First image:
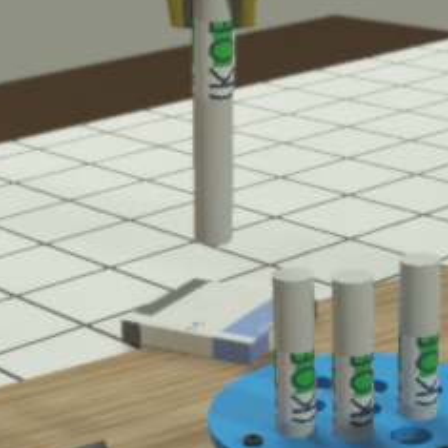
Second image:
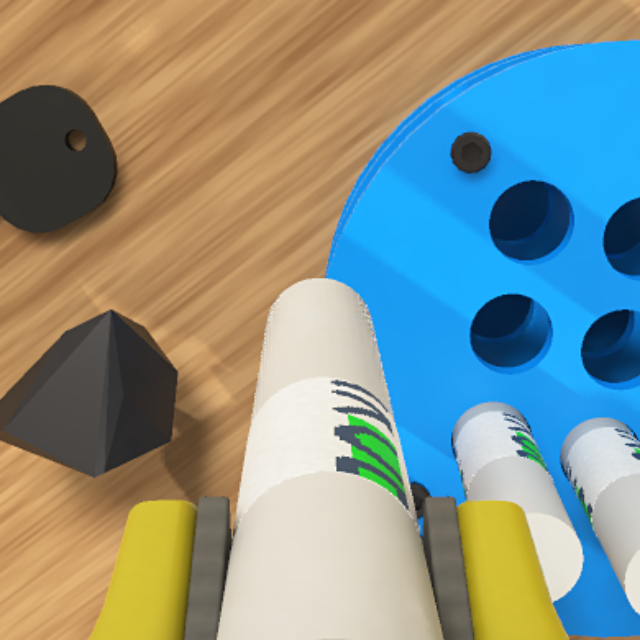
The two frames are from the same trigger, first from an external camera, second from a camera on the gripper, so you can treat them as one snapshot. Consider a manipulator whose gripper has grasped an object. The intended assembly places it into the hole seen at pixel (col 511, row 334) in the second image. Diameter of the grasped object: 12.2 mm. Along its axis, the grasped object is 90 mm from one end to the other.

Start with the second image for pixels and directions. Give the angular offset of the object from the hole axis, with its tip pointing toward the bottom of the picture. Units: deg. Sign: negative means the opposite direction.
-1

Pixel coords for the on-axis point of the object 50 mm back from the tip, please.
[323, 471]

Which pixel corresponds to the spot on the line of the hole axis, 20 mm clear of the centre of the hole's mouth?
[527, 364]

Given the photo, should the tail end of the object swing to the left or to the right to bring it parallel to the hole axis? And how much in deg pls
Left, 2°

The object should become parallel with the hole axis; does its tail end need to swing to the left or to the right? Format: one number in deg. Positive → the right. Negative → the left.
-2

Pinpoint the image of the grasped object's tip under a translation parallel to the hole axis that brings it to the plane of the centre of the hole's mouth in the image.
[330, 260]

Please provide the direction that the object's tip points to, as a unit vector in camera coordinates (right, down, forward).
[0.00, -0.28, 0.96]

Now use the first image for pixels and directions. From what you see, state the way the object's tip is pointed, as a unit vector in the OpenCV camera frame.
[0.01, 0.90, 0.43]

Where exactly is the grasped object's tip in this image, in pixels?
[213, 240]

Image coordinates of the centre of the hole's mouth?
[305, 405]

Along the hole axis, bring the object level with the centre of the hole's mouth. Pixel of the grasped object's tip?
[219, 391]

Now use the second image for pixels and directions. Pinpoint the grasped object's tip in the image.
[319, 328]

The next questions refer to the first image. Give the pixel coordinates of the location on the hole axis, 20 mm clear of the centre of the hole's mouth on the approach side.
[304, 346]

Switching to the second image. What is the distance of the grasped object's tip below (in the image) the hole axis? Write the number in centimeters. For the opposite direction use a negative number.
-1.14

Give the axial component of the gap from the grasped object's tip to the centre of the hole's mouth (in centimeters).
5.10 cm

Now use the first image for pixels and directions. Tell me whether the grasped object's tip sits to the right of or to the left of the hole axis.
Left

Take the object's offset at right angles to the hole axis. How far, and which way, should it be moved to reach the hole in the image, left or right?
27.2 mm right
